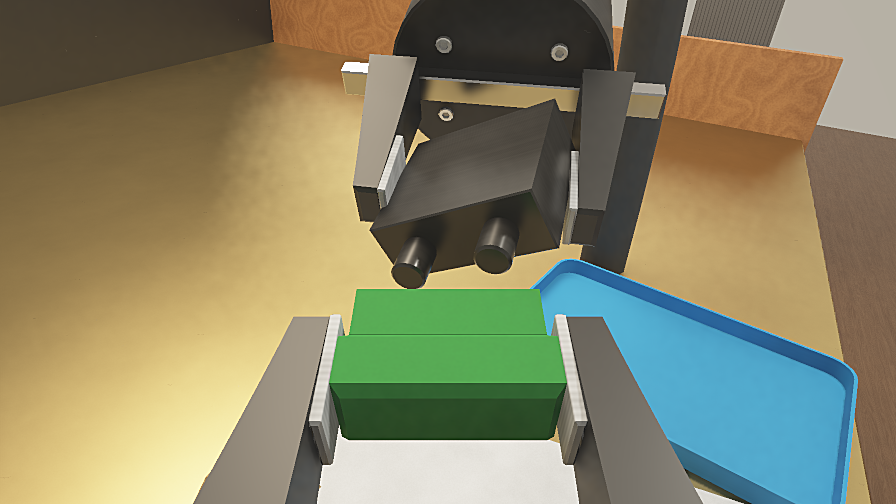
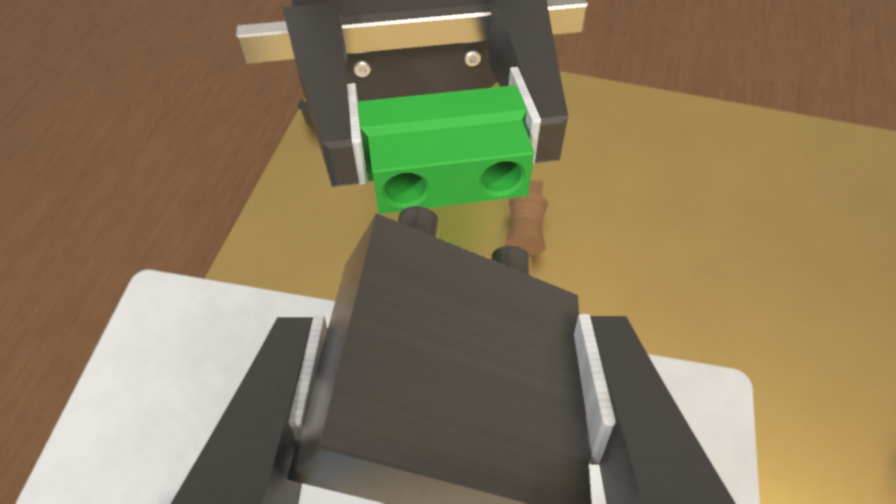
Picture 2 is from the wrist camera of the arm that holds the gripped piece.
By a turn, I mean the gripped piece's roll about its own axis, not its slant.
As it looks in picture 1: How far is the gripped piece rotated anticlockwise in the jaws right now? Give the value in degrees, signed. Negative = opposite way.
27
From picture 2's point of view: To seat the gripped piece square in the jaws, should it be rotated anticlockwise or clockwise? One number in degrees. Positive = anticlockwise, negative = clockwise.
27
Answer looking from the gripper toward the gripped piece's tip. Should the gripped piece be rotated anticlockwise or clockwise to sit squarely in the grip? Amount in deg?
27° anticlockwise
